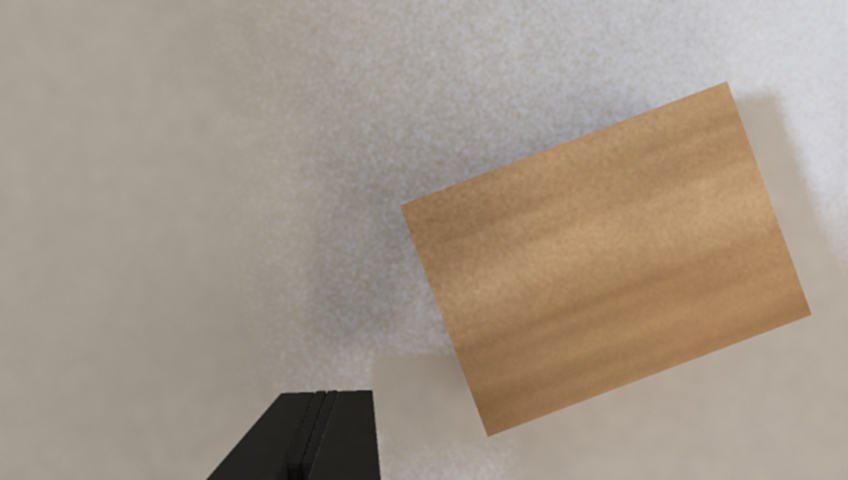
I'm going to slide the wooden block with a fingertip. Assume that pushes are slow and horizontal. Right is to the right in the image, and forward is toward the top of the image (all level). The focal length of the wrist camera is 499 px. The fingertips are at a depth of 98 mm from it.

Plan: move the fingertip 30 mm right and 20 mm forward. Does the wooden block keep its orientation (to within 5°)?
Yes

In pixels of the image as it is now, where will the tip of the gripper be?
(485, 327)

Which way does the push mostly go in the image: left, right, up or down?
right

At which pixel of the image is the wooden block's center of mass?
(583, 256)
